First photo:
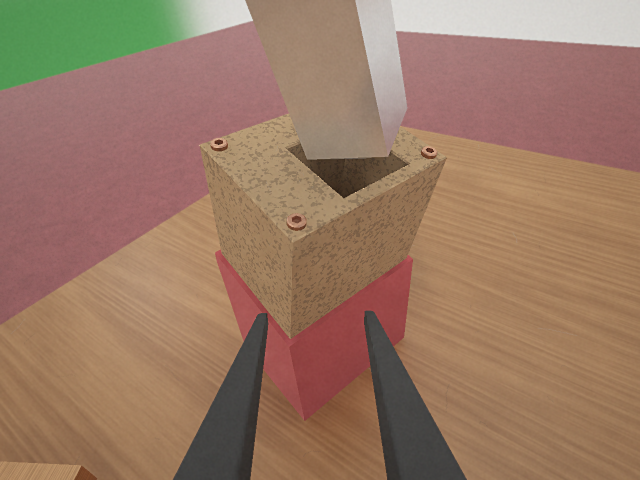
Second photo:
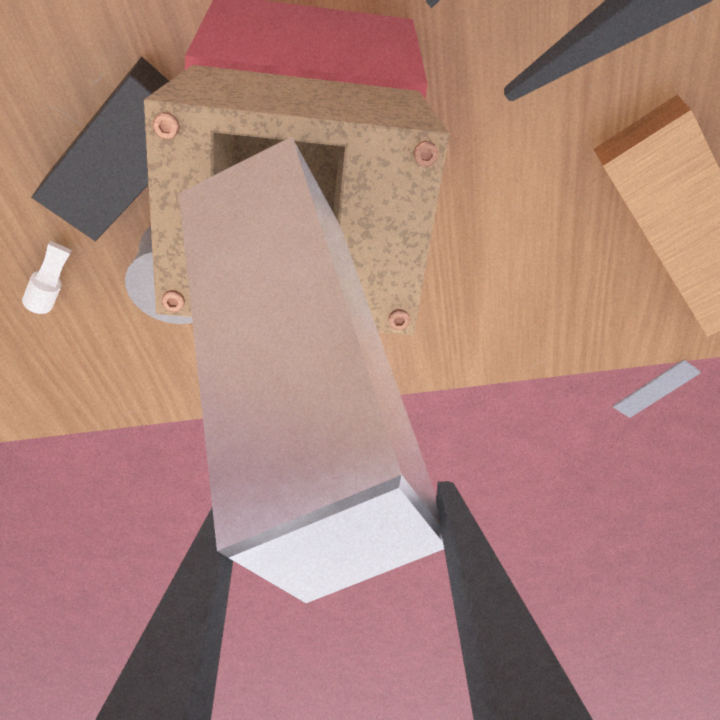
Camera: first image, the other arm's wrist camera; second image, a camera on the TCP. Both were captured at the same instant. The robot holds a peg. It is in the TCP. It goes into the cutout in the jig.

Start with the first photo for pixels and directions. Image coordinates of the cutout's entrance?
[347, 155]
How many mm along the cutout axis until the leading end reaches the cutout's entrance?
8.7 mm
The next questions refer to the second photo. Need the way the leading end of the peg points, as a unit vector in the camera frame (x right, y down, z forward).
[-0.24, -0.74, 0.62]
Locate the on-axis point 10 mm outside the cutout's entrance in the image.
[273, 216]
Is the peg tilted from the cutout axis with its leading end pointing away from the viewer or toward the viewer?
Toward
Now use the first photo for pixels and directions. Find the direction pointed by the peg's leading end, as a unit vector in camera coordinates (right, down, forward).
[0.28, 0.68, 0.68]
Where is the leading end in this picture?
[358, 136]
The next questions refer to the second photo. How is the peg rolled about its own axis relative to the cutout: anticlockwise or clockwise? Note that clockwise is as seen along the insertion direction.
Anticlockwise
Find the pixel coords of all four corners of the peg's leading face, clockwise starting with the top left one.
[185, 192], [288, 140], [333, 222], [242, 266]
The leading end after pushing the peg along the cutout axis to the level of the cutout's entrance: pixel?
[266, 197]
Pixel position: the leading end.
[263, 208]
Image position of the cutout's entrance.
[276, 204]
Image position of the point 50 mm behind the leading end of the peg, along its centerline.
[298, 350]
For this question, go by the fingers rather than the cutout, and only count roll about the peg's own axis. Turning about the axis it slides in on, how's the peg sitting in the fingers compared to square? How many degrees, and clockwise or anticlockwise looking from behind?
22 degrees anticlockwise
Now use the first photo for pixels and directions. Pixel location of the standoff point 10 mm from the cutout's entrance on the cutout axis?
[351, 133]
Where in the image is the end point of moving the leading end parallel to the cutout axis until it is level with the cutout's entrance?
[355, 154]
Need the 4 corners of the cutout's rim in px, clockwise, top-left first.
[286, 147], [350, 121], [408, 163], [343, 196]
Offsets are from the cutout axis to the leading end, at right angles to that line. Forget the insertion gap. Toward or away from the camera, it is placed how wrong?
Too far away from the camera
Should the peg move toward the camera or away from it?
toward
